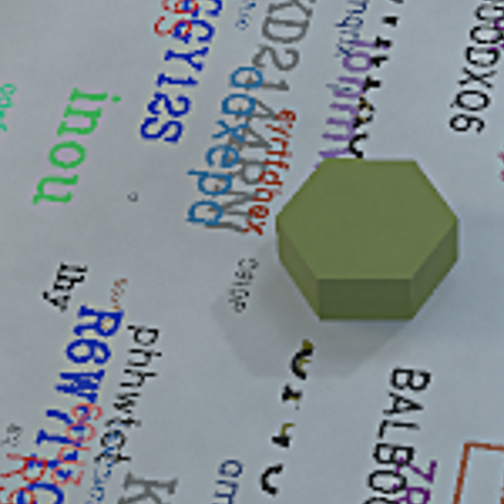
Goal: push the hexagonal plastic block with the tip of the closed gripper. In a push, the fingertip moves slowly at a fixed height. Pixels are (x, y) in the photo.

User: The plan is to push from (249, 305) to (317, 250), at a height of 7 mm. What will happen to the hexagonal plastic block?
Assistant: It slides, and turns clockwise by about 15° (seen from above).
